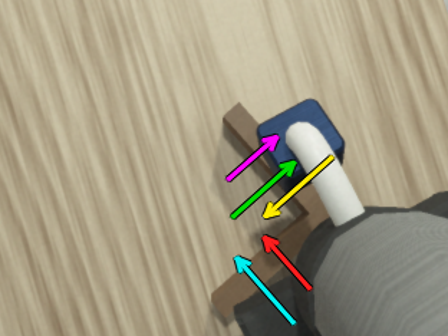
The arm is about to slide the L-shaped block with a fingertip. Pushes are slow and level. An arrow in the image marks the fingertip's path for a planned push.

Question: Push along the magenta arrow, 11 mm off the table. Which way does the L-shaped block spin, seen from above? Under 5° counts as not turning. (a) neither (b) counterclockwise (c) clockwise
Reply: c
